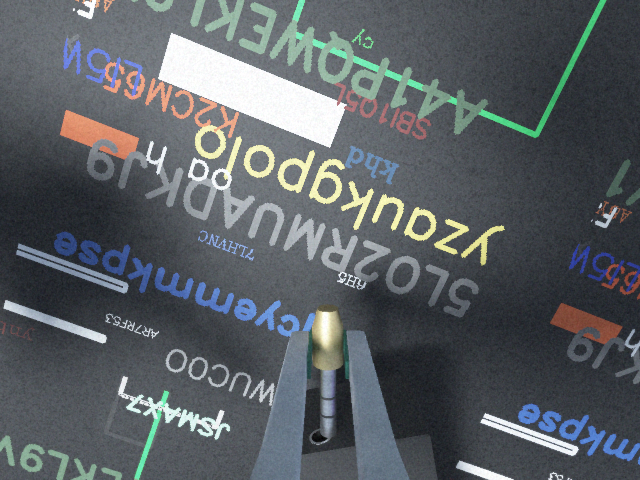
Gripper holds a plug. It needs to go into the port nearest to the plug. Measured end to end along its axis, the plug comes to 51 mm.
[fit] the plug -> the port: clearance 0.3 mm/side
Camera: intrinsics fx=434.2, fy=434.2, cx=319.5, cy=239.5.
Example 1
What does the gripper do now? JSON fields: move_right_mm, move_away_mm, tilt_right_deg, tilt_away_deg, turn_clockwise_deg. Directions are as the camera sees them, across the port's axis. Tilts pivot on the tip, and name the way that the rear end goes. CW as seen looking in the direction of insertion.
{"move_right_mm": -3.2, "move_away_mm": 0.8, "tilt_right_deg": -10, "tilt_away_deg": 3, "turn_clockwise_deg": 0}

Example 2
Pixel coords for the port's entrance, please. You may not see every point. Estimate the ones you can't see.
(320, 436)

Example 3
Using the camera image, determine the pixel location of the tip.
(328, 433)

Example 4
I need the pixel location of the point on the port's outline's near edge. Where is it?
(321, 442)

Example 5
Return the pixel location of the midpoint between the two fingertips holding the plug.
(327, 336)

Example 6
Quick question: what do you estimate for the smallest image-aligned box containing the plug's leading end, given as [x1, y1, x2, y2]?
[322, 430, 334, 437]

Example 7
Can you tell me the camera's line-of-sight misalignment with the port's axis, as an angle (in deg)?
53°

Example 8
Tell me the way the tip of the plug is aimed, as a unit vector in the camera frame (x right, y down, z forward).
[0.01, 0.97, 0.25]

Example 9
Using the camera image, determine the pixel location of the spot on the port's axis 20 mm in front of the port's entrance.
(309, 389)

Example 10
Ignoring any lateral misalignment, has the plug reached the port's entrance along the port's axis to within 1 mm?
Yes

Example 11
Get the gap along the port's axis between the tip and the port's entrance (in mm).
0.6 mm

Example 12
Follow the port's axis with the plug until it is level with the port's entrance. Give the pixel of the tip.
(329, 435)

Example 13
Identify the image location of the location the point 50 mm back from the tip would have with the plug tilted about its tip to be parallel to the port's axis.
(301, 312)
